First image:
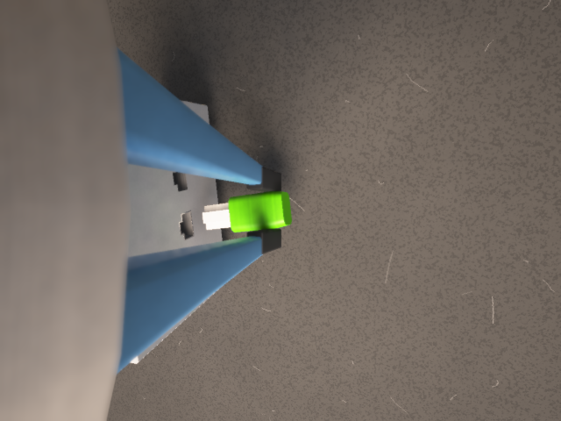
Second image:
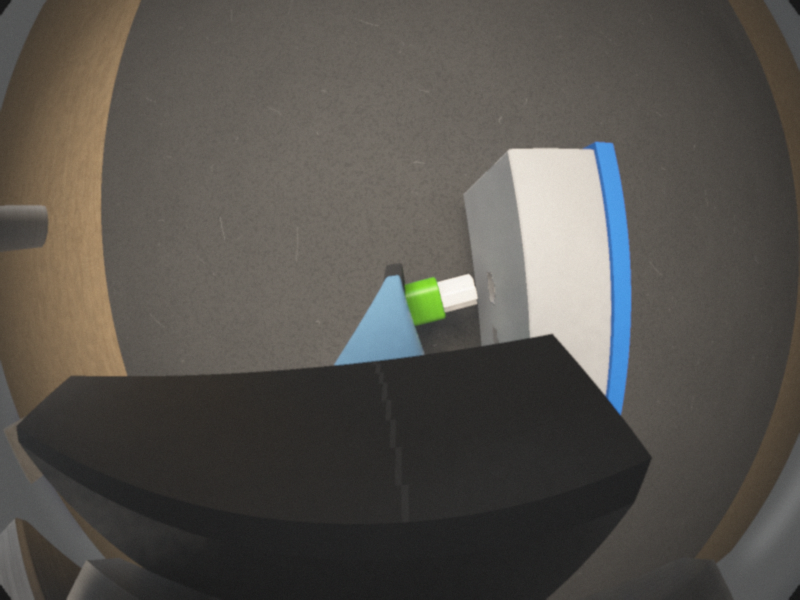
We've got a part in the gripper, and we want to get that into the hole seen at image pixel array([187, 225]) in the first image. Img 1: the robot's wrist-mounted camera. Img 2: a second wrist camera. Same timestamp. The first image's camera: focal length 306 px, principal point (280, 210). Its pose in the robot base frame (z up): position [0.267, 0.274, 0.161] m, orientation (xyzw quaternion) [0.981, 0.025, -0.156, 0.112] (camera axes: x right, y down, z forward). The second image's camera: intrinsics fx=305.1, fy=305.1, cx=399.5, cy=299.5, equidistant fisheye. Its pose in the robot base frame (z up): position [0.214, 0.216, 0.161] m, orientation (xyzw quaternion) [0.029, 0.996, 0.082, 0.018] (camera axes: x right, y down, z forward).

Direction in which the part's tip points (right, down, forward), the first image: [-0.93, 0.11, 0.34]
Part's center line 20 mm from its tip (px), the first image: (244, 213)
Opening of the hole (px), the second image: (490, 288)
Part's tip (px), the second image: (473, 288)

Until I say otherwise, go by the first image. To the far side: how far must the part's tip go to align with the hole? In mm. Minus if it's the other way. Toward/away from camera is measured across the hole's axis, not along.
-10.3

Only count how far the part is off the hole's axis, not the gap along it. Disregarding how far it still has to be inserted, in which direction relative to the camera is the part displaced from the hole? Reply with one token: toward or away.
away
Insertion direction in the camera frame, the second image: [0.99, -0.14, -0.06]

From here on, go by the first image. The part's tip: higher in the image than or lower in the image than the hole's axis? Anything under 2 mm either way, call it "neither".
Higher

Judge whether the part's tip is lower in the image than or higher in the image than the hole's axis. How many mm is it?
3.8 mm higher
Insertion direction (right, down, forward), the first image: [-0.95, 0.00, 0.32]
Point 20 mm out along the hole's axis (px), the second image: (442, 294)
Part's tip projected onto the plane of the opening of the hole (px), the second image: (484, 287)

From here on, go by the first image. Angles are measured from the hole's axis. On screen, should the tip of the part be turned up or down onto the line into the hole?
up
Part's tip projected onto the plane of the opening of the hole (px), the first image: (200, 217)
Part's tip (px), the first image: (209, 217)
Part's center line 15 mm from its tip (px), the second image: (440, 297)
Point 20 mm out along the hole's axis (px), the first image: (225, 226)

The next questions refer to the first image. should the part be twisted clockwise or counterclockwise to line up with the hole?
counterclockwise

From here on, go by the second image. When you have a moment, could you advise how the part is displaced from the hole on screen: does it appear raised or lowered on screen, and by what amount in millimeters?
Raised, 0.7 mm

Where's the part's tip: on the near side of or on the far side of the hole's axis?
Far side

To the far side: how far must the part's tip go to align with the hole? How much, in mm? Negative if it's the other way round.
-11.0
